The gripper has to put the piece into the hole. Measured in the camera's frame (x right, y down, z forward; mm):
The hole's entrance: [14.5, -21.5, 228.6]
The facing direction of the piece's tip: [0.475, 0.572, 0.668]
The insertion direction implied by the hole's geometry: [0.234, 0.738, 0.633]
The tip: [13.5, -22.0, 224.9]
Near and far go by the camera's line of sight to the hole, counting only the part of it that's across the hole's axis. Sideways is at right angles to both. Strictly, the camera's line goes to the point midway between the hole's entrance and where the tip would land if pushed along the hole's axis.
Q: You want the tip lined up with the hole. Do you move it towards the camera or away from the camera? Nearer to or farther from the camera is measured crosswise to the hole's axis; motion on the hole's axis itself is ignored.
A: Away
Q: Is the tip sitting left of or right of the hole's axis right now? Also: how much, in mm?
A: 0.6 mm left
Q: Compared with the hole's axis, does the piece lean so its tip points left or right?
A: Right
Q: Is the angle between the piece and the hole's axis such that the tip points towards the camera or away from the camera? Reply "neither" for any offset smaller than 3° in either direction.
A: Away
